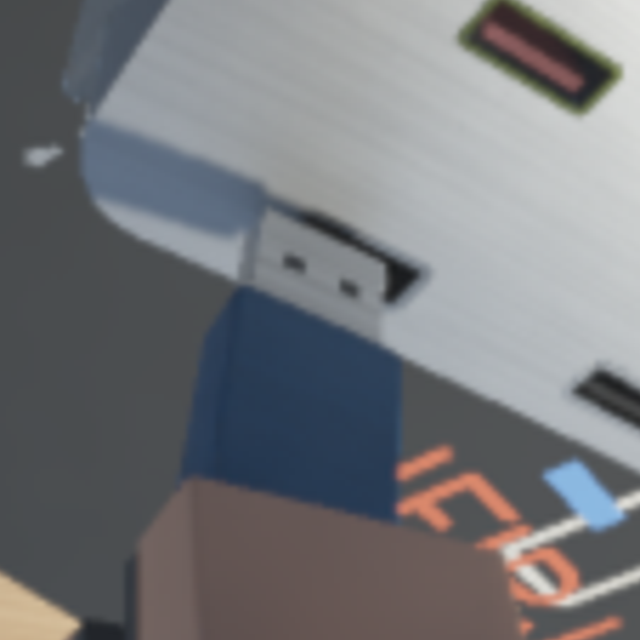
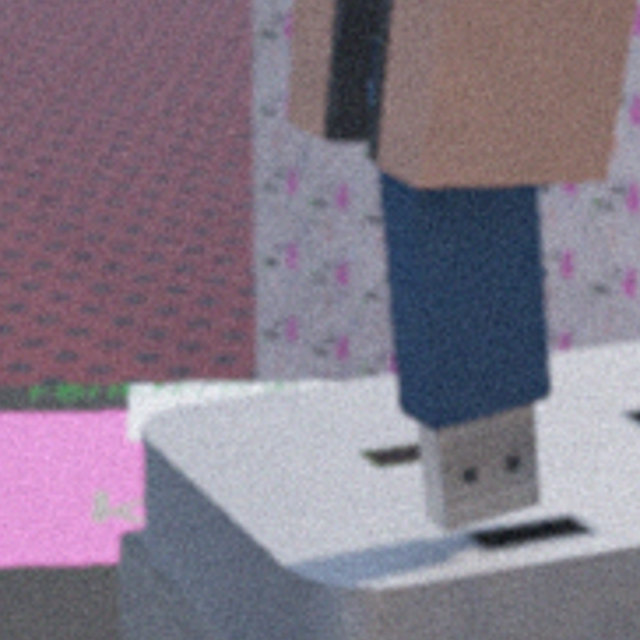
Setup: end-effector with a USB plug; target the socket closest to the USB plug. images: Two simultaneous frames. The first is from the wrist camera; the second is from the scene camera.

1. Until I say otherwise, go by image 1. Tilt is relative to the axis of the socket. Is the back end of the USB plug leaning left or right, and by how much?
Left, 4°
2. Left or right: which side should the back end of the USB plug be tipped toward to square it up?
Right
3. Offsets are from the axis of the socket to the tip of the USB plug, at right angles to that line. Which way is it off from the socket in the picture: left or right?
Left
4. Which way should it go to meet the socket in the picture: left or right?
Right
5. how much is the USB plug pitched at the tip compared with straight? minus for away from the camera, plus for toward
-4°
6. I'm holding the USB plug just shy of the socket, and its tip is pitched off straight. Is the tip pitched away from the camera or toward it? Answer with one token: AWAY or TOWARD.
AWAY
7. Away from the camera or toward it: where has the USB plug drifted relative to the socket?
Toward it
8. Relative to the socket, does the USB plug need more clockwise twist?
Yes.
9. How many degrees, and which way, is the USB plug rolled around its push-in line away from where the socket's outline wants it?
5° counterclockwise.
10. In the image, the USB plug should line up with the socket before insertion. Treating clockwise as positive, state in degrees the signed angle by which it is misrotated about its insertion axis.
-5°
